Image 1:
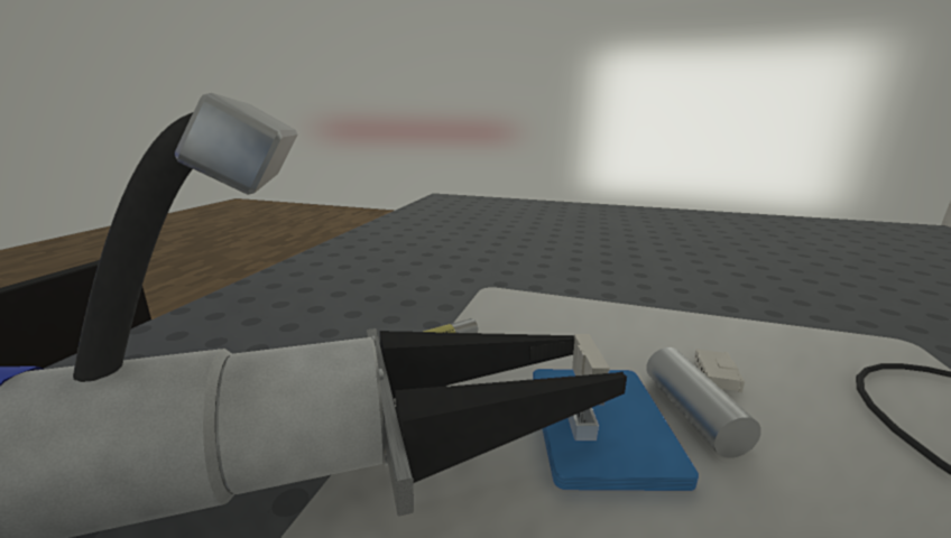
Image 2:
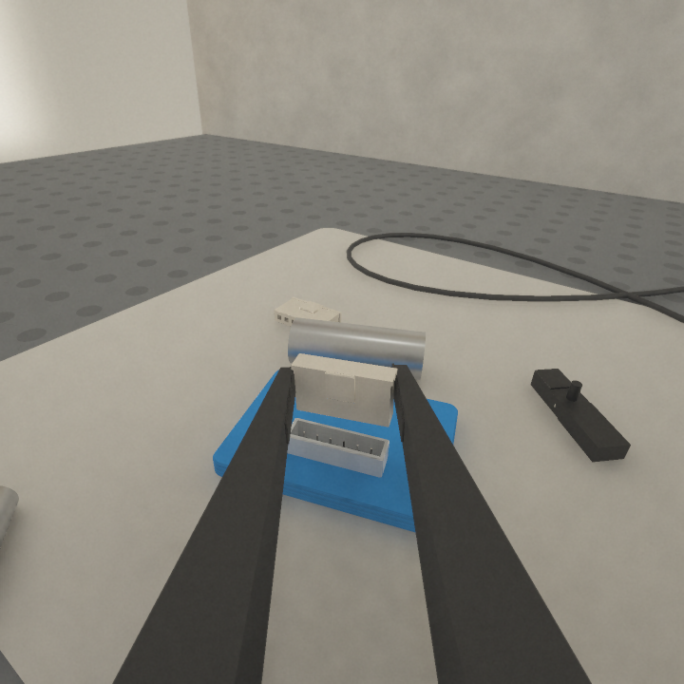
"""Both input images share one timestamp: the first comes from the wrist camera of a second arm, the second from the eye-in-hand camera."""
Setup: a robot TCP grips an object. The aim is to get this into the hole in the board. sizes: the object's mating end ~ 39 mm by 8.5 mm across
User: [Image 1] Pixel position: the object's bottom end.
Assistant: (587,385)
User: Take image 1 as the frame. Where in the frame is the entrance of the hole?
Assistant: (579,400)
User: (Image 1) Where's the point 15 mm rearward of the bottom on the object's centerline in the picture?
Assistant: (589,362)
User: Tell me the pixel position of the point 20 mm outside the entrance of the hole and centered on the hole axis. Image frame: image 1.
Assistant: (582,371)
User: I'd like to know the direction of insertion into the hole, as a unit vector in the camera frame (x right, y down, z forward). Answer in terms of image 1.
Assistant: [-0.02, 0.94, 0.34]
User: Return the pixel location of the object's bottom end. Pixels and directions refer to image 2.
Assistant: (344,412)
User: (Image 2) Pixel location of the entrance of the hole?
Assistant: (337,437)
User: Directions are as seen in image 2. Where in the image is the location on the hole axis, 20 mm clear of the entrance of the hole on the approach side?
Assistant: (338,400)
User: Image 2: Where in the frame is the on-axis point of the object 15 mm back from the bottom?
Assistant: (344,382)
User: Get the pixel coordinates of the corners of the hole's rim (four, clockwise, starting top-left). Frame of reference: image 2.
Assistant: (297,420), (385,441), (380,456), (289,433)
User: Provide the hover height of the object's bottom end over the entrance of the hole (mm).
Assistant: 12.1
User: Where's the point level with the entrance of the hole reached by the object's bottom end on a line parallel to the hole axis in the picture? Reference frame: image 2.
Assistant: (343,433)
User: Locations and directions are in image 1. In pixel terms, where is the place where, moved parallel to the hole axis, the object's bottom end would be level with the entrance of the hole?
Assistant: (584,402)
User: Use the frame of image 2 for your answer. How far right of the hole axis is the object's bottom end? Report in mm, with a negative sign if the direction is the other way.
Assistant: 2.7
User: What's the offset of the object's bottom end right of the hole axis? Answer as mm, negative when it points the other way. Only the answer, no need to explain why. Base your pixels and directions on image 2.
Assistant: 2.7
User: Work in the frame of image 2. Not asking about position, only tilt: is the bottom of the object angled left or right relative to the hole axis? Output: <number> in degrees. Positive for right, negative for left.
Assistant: 2.6
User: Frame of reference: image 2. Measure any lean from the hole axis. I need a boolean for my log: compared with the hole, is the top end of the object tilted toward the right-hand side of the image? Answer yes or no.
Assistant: no
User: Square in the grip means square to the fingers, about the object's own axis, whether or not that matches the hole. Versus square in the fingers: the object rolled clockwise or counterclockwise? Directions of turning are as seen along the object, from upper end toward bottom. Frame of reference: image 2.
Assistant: clockwise
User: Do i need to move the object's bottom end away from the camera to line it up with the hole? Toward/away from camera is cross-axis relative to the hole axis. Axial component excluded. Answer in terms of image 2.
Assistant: no
